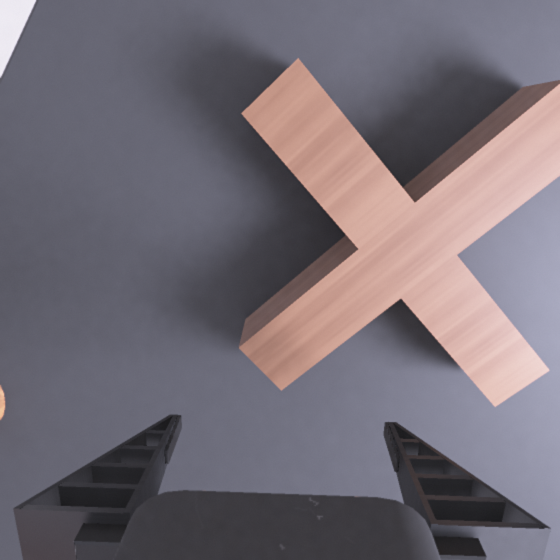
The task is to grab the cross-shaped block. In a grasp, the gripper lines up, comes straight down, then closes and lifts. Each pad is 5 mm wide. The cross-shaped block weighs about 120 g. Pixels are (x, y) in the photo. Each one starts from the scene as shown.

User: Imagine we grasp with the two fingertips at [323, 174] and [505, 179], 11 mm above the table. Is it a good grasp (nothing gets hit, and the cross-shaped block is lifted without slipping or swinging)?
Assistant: No.

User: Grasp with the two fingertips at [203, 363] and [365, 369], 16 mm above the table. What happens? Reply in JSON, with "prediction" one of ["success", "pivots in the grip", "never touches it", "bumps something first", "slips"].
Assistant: {"prediction": "slips"}

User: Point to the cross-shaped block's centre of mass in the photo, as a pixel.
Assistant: [398, 242]

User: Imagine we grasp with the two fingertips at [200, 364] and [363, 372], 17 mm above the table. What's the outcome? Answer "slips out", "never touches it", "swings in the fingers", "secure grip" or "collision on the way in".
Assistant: slips out

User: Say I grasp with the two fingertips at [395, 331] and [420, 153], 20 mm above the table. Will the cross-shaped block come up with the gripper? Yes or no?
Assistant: Yes

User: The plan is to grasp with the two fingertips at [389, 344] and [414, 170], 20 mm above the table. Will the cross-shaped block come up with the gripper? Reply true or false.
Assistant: true

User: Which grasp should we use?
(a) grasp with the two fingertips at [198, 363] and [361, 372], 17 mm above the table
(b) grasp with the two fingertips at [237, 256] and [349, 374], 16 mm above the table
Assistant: (b)

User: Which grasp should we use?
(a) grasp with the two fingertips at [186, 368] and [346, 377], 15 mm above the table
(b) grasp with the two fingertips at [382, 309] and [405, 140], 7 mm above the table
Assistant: (b)
